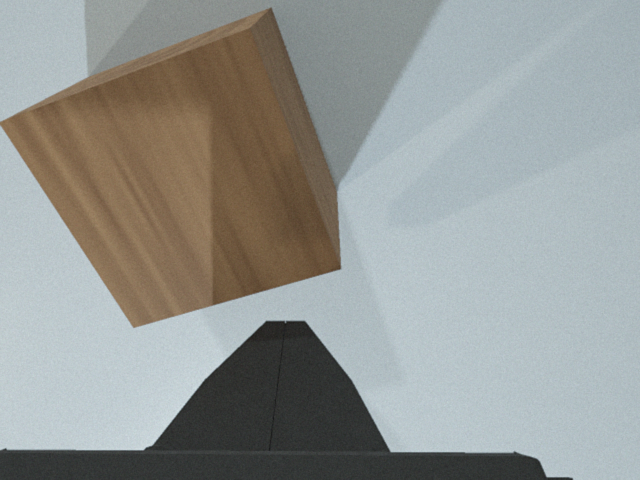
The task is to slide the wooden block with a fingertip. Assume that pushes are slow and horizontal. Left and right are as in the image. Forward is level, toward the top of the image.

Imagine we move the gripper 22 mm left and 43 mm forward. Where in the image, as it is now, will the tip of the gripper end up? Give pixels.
[184, 182]

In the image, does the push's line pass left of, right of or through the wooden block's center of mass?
Left of it

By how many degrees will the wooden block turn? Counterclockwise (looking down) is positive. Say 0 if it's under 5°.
-19
